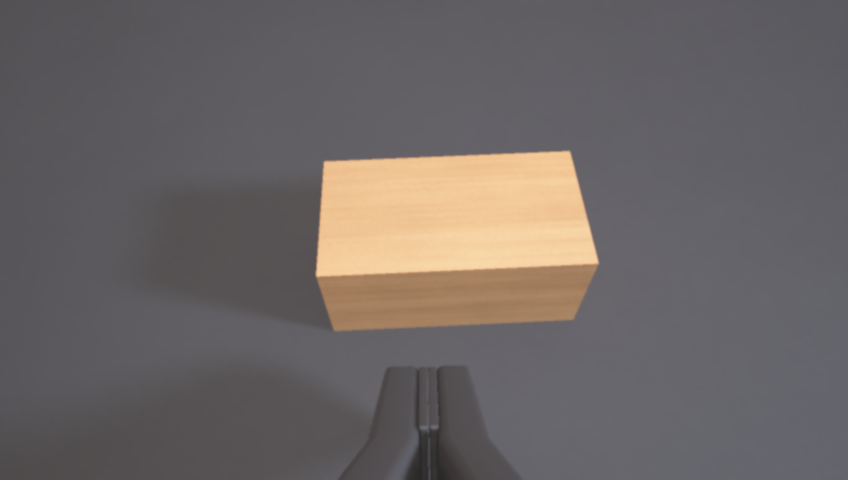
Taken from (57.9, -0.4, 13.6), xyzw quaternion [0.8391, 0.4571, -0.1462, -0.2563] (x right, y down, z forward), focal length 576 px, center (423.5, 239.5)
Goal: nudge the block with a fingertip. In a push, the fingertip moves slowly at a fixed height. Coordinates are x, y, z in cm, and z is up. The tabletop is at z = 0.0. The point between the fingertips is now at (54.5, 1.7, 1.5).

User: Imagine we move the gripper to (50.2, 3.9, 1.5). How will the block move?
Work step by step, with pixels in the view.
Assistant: The push goes from (428, 404) to (407, 224).
In the view, it goes mostly up.
The center of mass is at (450, 242).
The push's line passes left of the center of mass.
Pushing up, left of the center of mass, turns it clockwise.
Answer: It slides, and turns clockwise by about 25° (seen from above).
